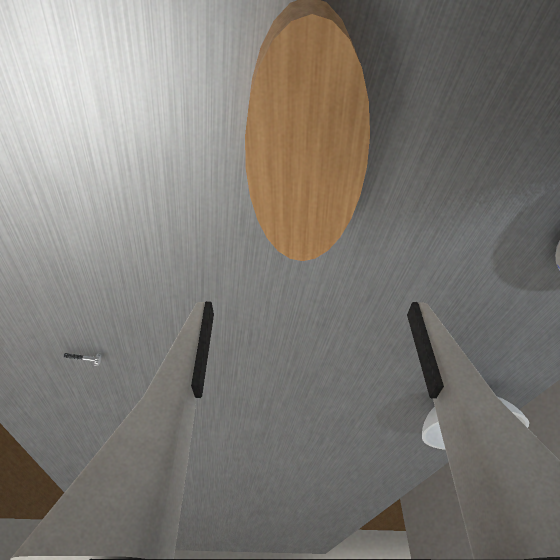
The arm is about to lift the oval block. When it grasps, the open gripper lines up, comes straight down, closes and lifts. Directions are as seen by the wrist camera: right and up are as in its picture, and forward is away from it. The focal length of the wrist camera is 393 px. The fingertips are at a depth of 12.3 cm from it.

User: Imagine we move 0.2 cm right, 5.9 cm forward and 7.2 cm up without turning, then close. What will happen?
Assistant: It's held firmly, and lifts cleanly.

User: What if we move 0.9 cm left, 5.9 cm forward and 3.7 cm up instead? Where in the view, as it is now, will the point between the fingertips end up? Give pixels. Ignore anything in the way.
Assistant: (282, 217)

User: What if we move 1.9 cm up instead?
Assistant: (311, 247)

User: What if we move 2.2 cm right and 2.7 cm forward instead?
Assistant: (361, 302)

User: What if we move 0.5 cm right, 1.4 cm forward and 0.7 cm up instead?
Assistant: (322, 283)

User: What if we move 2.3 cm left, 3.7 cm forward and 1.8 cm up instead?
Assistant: (246, 256)

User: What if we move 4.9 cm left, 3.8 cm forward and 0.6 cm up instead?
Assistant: (183, 285)

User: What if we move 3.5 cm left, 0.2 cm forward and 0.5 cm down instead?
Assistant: (199, 322)

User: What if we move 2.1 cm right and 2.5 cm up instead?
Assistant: (378, 228)
